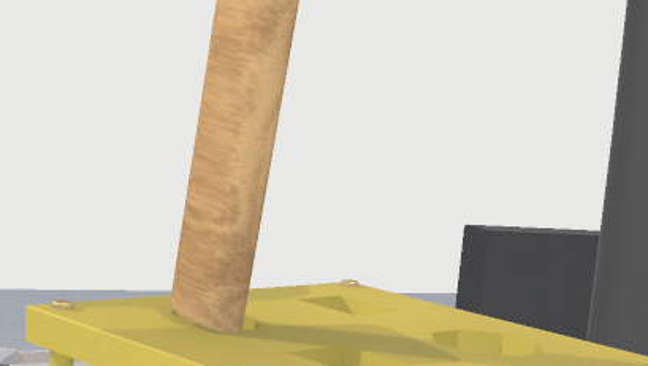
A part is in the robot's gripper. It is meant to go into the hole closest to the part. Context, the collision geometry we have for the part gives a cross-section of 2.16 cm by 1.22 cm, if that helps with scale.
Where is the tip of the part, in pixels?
[205, 315]
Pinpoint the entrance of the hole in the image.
[215, 318]
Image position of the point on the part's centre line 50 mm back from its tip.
[243, 82]
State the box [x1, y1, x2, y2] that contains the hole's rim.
[171, 307, 260, 329]
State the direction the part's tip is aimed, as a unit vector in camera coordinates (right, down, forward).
[-0.22, 0.93, 0.29]
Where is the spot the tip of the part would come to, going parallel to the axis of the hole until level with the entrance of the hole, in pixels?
[205, 323]
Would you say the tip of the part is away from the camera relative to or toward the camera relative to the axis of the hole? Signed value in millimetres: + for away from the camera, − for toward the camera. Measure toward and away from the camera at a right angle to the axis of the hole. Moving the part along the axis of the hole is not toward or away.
-6.9
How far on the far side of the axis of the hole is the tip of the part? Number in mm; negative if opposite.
-6.9
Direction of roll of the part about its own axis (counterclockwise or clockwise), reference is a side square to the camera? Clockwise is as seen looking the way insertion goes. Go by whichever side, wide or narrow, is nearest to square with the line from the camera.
Counterclockwise
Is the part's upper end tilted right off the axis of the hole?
Yes
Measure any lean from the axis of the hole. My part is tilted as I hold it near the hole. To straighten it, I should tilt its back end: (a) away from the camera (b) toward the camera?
a
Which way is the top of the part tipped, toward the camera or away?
toward
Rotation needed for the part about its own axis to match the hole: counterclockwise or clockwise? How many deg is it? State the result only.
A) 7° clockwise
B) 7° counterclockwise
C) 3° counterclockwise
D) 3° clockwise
B
